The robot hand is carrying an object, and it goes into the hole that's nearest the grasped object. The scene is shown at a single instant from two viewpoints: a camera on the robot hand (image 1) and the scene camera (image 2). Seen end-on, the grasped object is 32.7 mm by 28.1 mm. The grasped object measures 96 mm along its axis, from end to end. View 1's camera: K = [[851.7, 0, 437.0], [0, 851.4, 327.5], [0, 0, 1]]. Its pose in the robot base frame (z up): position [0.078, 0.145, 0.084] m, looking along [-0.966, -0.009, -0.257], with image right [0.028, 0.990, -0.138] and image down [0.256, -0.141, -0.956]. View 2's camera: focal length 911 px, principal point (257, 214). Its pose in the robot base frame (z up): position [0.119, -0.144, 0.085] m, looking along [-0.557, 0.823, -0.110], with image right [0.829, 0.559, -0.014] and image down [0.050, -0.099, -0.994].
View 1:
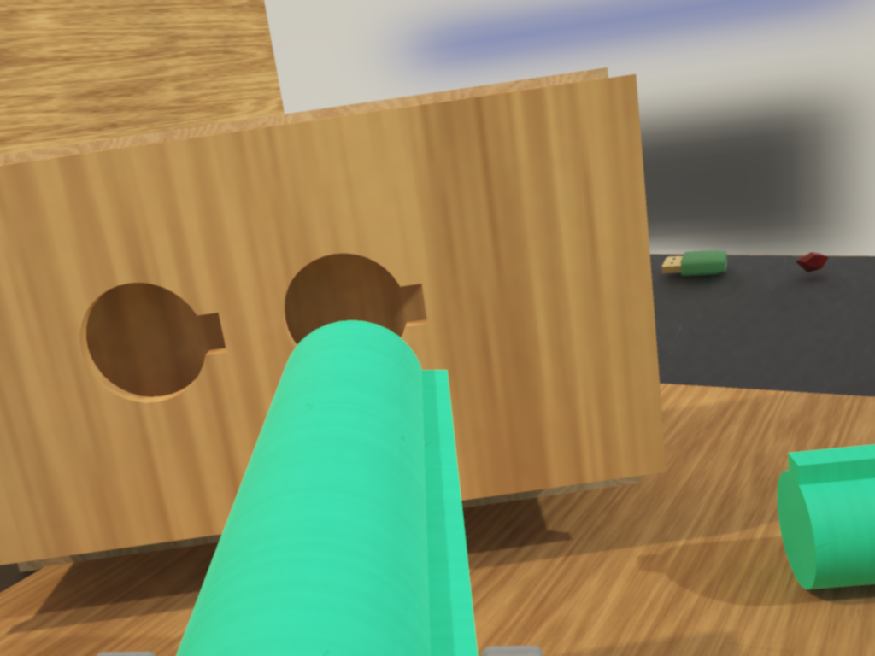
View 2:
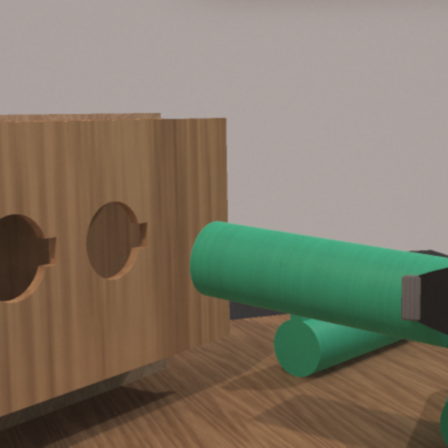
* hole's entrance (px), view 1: (344, 315)
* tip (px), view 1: (353, 387)
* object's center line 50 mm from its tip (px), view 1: (331, 524)
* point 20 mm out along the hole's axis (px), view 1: (338, 336)
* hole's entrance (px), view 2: (114, 240)
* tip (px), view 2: (213, 258)
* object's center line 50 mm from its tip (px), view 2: (329, 280)
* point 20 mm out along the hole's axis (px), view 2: (153, 244)
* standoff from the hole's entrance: 45.4 mm
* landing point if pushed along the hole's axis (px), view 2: (122, 249)
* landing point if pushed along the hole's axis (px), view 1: (366, 328)

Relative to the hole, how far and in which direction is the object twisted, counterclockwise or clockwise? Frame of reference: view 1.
It's twisted 8° clockwise.

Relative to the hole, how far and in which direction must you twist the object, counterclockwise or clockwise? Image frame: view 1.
Twist it 8° counterclockwise.

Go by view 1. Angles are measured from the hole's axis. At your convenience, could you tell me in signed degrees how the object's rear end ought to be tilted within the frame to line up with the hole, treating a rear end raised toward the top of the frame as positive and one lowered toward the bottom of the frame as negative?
+4°

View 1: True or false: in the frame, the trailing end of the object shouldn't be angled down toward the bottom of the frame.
True

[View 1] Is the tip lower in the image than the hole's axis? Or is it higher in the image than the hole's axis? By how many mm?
lower, 3.6 mm

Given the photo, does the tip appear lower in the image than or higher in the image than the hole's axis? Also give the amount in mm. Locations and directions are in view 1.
lower, 3.6 mm
